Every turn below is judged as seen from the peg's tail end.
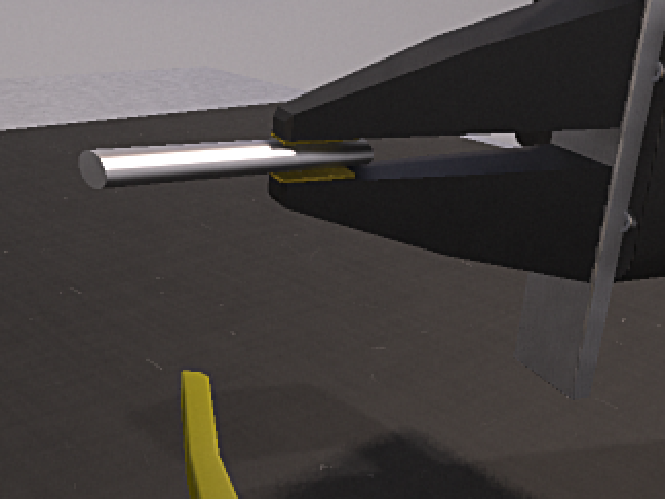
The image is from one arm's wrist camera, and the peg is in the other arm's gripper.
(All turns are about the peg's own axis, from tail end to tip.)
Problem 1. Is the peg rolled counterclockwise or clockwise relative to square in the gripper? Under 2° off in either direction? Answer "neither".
Counterclockwise
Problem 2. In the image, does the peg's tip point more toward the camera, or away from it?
Toward
